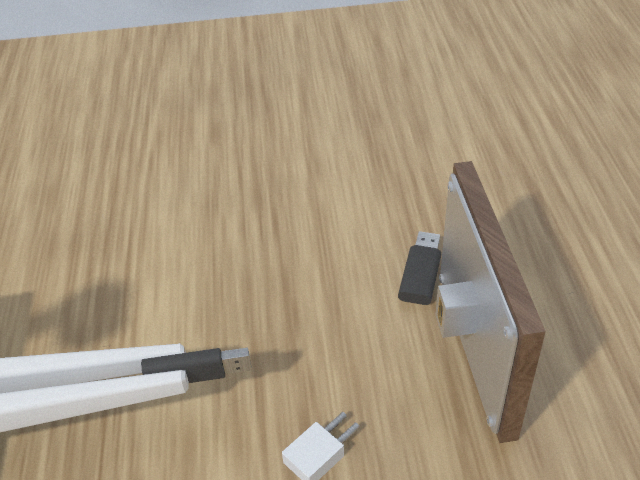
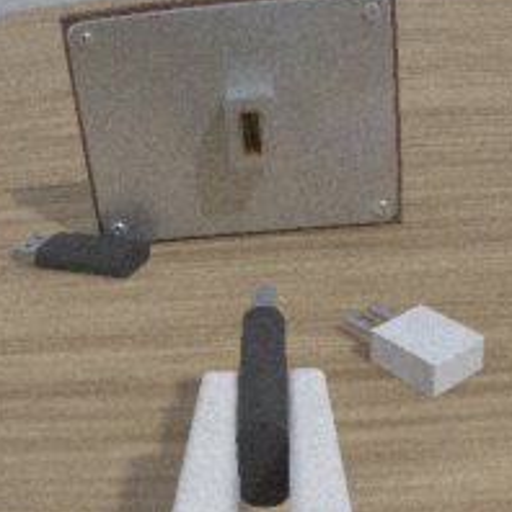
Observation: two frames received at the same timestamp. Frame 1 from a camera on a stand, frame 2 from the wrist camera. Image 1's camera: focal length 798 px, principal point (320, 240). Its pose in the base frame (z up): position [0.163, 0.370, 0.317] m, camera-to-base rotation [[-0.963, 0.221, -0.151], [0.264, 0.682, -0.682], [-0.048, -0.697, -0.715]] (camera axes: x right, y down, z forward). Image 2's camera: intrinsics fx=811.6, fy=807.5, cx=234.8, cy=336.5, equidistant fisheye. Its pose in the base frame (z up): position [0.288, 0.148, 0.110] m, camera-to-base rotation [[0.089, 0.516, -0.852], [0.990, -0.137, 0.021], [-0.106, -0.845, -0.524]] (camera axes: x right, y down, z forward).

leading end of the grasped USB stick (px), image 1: (249, 358)
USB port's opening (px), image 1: (440, 312)
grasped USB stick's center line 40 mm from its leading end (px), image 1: (158, 372)
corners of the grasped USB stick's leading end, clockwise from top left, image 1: (248, 347), (250, 362), (251, 370), (248, 355)
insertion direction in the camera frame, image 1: [0.99, -0.14, 0.07]
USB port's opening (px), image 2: (251, 133)
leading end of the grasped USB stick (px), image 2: (264, 311)
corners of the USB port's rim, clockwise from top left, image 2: (240, 113), (257, 112), (261, 152), (245, 154)
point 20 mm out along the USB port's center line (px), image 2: (250, 156)
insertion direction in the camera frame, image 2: [0.03, -0.53, 0.85]
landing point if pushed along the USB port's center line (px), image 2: (265, 163)
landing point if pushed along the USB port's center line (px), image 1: (440, 331)

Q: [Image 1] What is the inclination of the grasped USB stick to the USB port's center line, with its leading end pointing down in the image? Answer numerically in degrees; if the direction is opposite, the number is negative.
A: 0

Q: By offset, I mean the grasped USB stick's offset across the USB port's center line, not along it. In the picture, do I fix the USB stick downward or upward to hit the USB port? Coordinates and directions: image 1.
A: Fix it upward in the picture.

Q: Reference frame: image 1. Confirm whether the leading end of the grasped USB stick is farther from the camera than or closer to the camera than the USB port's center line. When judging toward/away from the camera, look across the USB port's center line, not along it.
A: farther

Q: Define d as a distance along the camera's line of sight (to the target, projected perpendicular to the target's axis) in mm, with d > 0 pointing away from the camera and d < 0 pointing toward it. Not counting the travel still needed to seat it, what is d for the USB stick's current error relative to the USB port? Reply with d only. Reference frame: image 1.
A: 5.8
